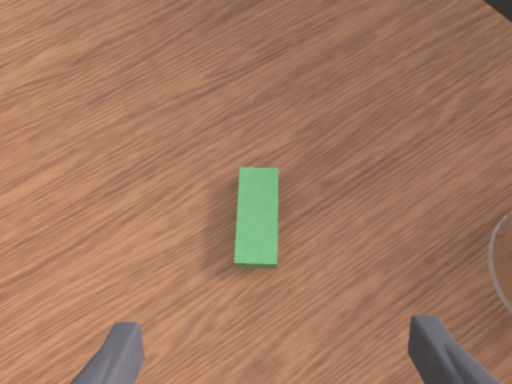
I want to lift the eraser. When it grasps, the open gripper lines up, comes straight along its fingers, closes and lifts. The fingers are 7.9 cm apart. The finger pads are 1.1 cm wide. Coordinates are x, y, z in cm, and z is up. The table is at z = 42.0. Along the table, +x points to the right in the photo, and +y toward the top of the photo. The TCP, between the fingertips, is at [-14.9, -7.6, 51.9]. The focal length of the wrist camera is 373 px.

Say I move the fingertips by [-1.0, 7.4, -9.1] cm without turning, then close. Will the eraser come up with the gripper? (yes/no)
yes
